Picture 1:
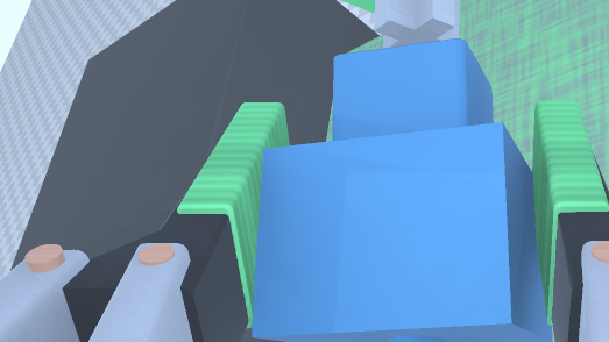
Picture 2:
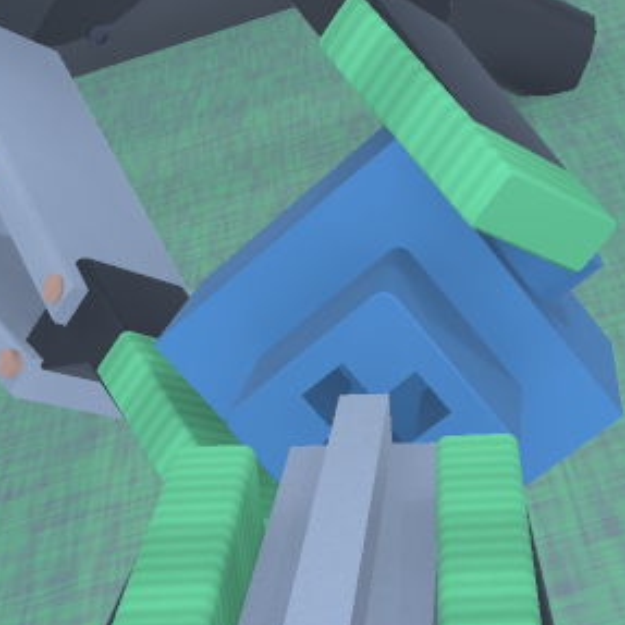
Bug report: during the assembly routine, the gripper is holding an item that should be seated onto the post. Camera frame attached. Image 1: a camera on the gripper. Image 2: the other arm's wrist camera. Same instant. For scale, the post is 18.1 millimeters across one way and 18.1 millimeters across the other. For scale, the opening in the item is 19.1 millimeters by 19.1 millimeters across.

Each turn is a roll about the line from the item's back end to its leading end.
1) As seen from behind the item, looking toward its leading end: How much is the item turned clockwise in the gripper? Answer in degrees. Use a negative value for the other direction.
-13
